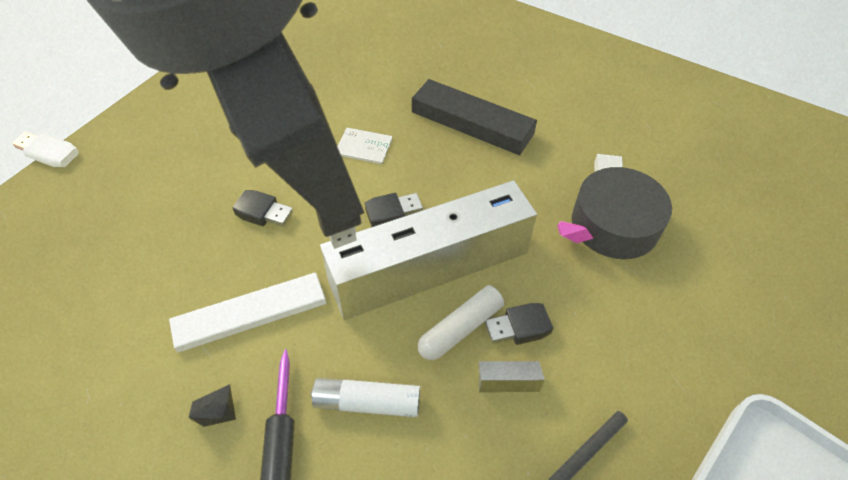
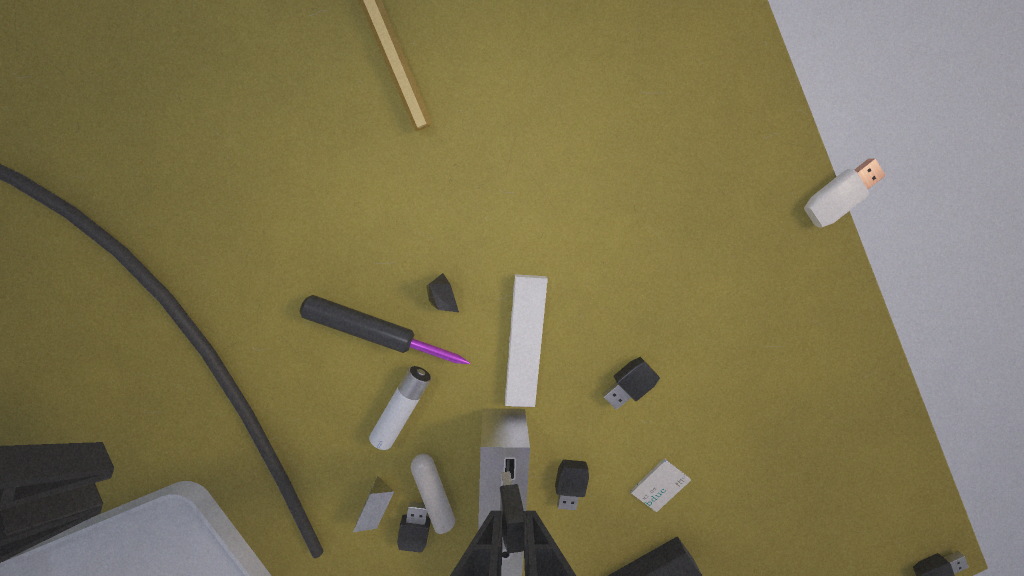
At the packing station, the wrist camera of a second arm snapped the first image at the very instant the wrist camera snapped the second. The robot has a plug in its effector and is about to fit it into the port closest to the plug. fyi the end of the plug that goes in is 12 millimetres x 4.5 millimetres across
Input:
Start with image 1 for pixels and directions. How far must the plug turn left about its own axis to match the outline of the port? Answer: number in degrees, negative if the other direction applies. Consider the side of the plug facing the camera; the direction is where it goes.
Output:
2.5
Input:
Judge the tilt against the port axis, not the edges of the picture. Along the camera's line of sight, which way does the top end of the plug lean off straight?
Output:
Away from the camera
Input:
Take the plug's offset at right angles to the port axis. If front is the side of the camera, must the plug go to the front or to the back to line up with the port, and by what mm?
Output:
To the back, 3.4 mm.
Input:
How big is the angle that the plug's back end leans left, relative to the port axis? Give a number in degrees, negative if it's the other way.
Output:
1.3
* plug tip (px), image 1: (344, 242)
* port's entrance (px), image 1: (351, 251)
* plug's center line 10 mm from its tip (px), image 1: (341, 228)
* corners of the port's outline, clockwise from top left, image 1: (338, 251), (361, 244), (364, 251), (341, 259)
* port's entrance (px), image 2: (509, 468)
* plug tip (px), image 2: (505, 481)
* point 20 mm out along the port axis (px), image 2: (511, 498)
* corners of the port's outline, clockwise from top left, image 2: (505, 458), (514, 458), (513, 478), (504, 478)
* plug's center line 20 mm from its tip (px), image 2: (511, 514)
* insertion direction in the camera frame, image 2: [-0.05, -0.24, 0.97]
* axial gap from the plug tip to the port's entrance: 13.2 mm
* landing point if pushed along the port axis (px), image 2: (504, 463)
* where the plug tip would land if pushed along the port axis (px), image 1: (346, 257)
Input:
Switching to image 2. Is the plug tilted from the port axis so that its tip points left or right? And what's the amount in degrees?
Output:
left, 5.8°
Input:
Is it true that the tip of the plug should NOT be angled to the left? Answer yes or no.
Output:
yes
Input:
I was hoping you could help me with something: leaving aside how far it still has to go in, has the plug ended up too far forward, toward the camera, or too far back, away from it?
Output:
forward
